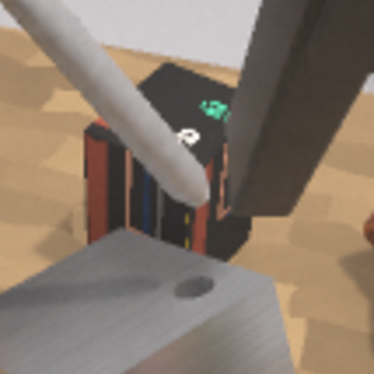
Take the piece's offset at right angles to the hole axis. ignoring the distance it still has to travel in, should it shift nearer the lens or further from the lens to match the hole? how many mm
further from the lens, 5.9 mm
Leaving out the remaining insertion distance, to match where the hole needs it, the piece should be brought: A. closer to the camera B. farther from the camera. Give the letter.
B
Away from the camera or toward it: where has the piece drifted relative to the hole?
Toward it
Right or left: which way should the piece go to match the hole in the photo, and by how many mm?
Left, 6.4 mm
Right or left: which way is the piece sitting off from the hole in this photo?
right
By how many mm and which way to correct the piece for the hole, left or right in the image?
6.4 mm left
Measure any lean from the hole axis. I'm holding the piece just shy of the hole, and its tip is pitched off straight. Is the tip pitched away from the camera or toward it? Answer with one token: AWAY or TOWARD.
AWAY
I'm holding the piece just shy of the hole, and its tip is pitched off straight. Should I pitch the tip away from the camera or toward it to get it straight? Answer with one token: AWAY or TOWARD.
TOWARD
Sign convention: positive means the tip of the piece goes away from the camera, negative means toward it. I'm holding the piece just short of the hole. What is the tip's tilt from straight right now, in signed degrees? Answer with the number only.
11
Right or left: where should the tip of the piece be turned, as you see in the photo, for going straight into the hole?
left
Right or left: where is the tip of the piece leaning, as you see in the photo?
right
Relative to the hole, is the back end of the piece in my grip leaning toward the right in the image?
No
